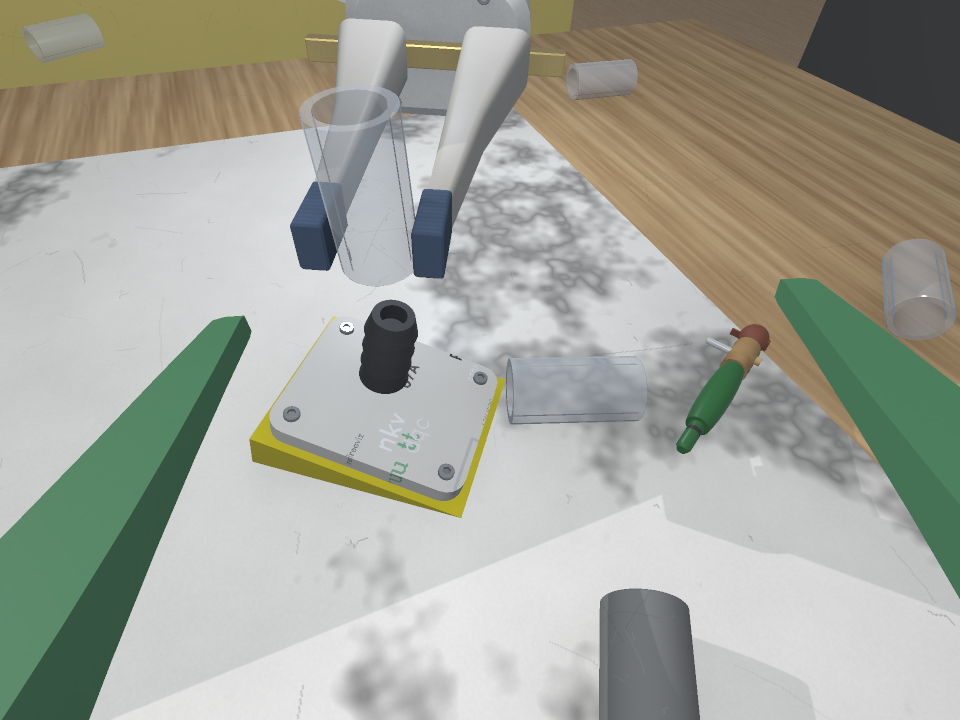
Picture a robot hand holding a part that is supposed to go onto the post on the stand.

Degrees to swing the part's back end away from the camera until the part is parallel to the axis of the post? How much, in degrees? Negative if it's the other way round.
0
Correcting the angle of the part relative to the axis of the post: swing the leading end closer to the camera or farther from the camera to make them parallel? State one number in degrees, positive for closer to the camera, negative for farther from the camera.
0
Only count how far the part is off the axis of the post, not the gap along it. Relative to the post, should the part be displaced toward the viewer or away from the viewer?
Toward the viewer
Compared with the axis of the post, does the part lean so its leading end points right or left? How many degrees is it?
15° right
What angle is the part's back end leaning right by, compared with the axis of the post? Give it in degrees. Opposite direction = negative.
-15
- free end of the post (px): (393, 315)
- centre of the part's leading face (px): (381, 260)
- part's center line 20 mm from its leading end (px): (366, 186)
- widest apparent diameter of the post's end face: 44 px
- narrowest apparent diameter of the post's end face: 31 px
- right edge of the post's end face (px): (415, 318)
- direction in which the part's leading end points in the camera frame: [0.02, 0.65, 0.76]
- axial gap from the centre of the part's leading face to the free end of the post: 0.0126 m
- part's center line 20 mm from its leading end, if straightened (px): (390, 189)
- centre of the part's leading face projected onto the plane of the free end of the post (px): (376, 297)
